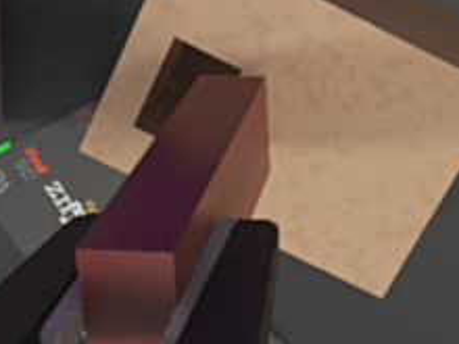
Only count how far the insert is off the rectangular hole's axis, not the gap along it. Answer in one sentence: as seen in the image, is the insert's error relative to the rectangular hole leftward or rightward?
Its error is rightward.
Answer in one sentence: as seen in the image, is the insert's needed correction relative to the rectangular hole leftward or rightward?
Its needed correction is leftward.
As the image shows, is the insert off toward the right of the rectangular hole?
Yes
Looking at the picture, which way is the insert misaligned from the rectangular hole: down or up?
Down
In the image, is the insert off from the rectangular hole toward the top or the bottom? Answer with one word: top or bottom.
bottom
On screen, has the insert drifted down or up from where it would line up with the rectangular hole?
Down
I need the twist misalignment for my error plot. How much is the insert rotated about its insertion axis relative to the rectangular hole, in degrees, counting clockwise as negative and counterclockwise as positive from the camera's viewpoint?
27°
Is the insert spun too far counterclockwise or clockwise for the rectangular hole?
Counterclockwise
